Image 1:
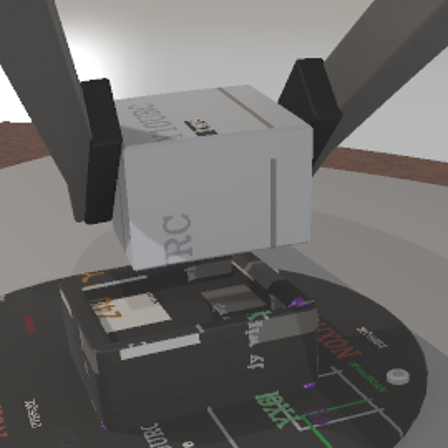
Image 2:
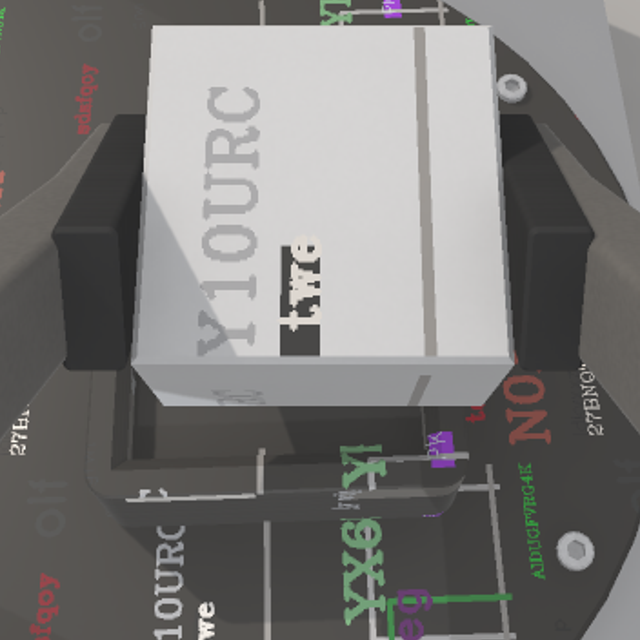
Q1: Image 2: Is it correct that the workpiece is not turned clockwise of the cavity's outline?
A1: No
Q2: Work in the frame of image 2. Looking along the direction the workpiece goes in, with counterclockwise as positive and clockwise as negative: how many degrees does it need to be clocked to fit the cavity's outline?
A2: 2.0°
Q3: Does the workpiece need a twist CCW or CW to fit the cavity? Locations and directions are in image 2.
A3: It needs a 2.0° twist CCW.
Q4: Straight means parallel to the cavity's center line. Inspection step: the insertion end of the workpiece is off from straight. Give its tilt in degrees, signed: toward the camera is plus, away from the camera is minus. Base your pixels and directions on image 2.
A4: -7.3°
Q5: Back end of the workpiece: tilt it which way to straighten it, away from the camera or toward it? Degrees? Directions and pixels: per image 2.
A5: Away from the camera, 7.3°
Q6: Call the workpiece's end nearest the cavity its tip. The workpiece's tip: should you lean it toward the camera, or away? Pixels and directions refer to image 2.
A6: toward
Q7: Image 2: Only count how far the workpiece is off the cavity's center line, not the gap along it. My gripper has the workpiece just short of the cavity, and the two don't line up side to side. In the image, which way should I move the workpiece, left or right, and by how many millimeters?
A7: Left, 8 mm
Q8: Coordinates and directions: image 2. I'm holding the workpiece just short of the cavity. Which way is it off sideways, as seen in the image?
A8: Right.
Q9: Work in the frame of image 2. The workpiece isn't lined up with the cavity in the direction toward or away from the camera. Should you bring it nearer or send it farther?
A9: Nearer
